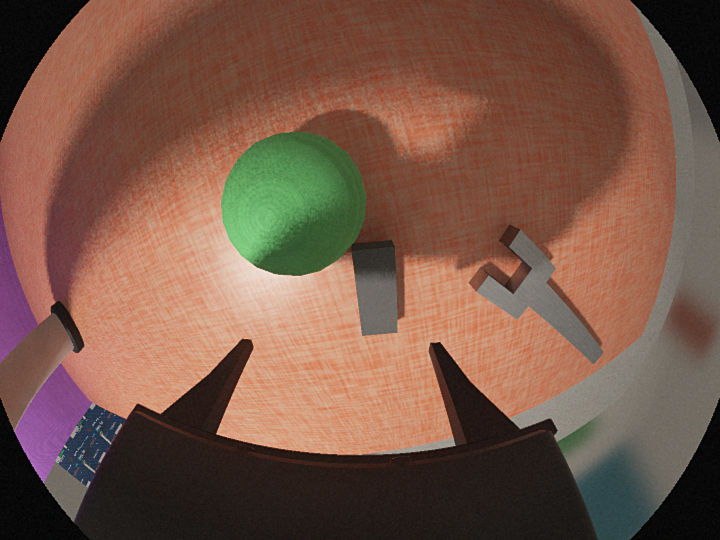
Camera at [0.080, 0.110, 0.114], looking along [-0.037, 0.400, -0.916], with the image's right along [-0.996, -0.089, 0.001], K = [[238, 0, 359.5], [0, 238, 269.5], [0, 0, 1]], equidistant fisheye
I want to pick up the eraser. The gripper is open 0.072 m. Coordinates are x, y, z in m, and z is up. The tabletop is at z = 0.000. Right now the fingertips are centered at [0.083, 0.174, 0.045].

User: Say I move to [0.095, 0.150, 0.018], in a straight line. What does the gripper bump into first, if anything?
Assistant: Nothing
